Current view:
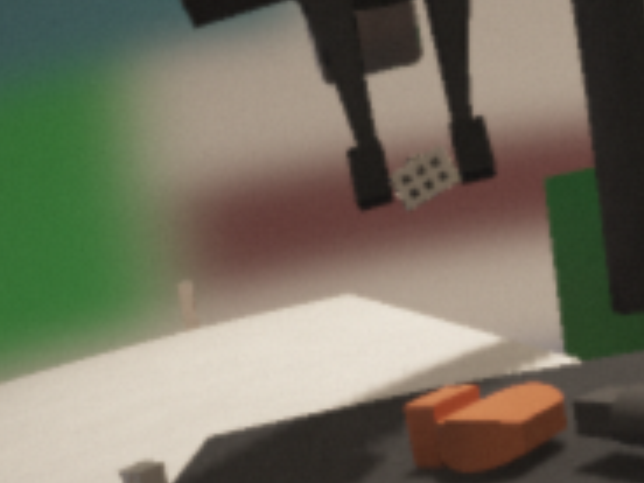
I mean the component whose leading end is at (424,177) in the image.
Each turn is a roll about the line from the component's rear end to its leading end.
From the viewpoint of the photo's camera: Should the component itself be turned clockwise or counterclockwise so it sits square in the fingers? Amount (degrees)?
17 degrees clockwise
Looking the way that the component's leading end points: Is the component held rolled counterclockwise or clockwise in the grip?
Clockwise
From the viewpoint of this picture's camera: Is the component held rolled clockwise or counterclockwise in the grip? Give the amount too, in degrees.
17 degrees counterclockwise
